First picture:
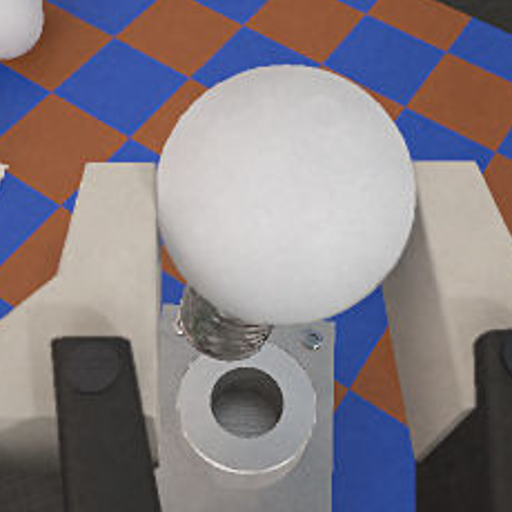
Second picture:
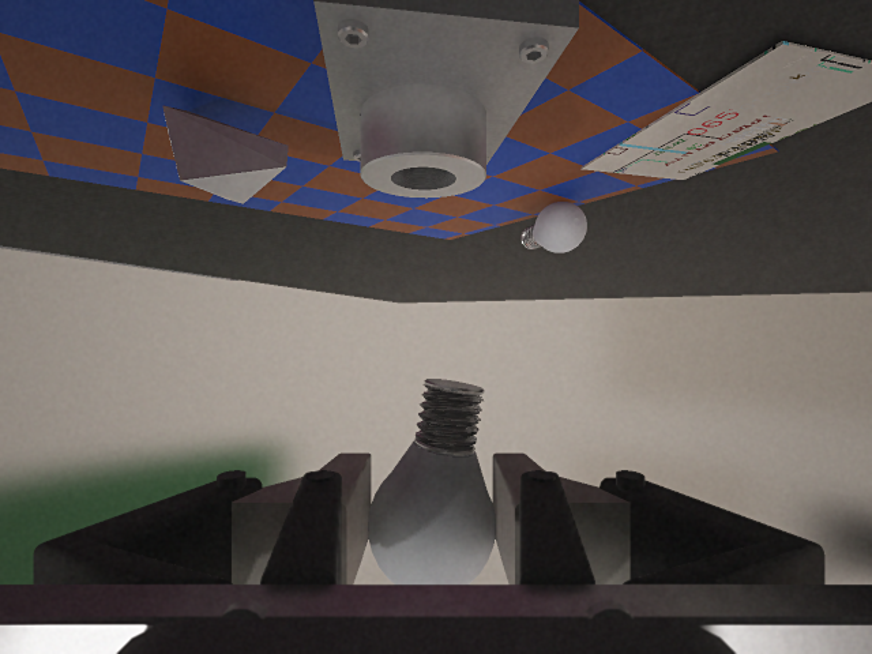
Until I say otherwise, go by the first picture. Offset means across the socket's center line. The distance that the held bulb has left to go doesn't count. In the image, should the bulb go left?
No
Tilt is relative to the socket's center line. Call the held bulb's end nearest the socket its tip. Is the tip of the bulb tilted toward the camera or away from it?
toward
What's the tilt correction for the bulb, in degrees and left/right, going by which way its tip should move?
9° right
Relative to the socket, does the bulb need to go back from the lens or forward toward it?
Back from the lens, 5.1 mm.
